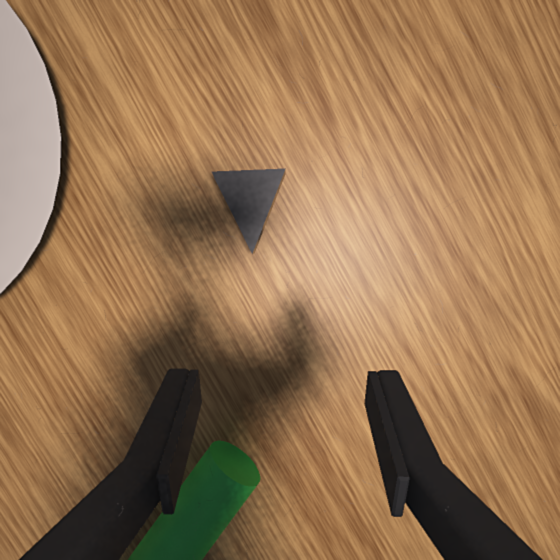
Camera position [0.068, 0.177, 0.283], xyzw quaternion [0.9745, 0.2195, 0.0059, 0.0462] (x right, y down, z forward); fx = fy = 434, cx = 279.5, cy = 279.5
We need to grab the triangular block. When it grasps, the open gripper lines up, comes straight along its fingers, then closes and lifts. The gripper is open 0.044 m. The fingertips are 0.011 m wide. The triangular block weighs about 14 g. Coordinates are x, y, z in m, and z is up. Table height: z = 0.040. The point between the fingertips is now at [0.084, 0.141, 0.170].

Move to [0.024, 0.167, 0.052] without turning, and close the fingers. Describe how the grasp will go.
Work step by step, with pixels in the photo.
Open fingertips: [159, 220] and [242, 220]
Their height above the table: 0.012 m
Way in: a finger hits the triangular block at [254, 236].
Answer: A finger hits the triangular block on the way in.

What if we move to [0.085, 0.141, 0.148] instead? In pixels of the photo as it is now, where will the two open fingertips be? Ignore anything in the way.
[217, 364] and [356, 365]

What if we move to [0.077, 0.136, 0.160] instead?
[176, 378] and [327, 379]

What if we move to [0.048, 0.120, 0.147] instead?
[85, 374] and [221, 375]

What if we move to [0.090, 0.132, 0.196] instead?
[187, 477] and [395, 479]

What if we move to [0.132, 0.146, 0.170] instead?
[369, 444] and [532, 445]

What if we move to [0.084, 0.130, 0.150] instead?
[198, 395] and [337, 397]

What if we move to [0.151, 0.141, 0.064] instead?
[357, 370] and [442, 371]
